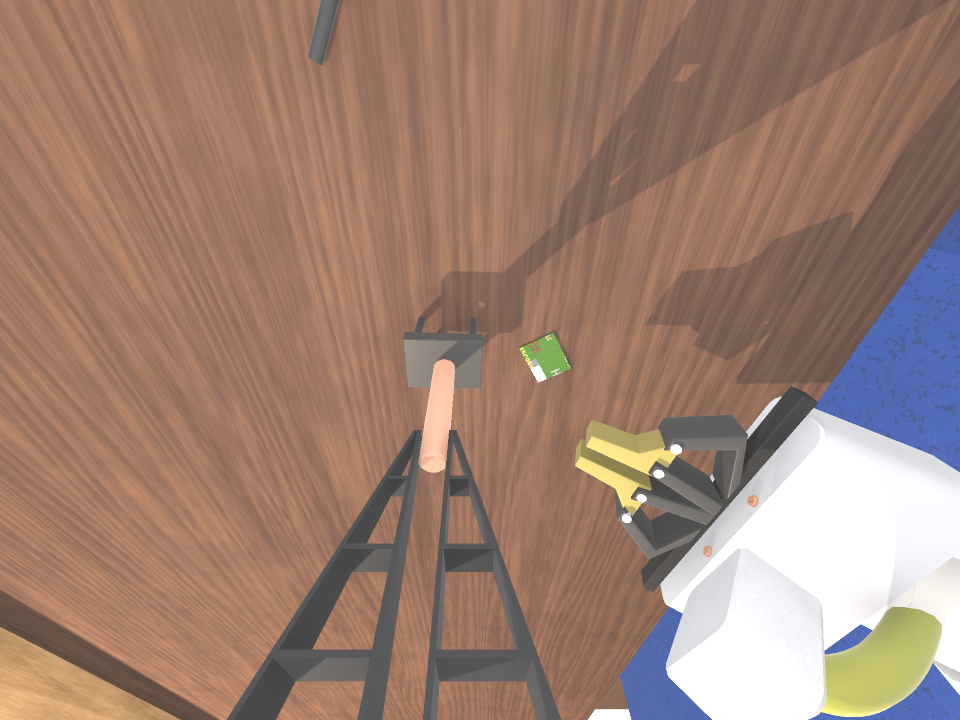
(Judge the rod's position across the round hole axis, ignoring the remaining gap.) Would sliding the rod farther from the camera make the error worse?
No
